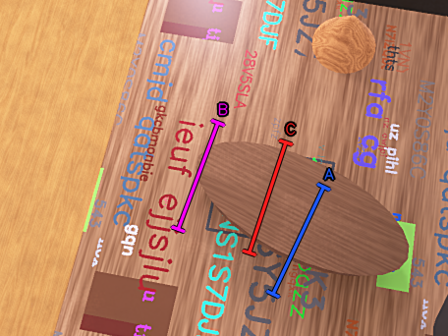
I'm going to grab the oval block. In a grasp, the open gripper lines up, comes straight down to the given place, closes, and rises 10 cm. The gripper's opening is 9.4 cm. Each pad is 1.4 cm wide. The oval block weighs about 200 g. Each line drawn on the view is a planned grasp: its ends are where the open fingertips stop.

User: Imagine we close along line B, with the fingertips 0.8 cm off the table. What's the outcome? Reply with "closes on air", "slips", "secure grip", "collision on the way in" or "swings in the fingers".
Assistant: slips
